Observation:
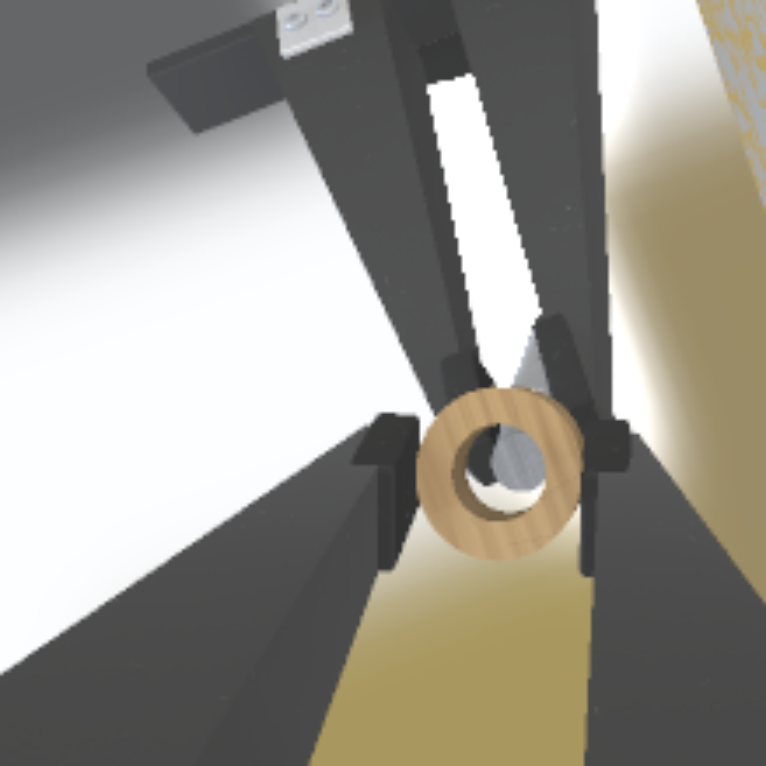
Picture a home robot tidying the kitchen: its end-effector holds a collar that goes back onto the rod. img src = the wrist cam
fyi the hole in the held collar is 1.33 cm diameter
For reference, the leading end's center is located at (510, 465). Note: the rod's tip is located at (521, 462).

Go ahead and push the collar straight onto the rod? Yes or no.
No. Tilt the collar's back end 6 degrees right and 12 degrees away from the camera, pivoting on its leading end. Shift the collar 1.5 mm right. Then push it straight on.
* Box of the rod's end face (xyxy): [491, 433, 551, 492]
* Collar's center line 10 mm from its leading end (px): (500, 471)
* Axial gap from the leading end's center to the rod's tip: 2.8 mm
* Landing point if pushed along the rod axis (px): (511, 460)
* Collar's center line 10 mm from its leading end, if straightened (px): (503, 487)
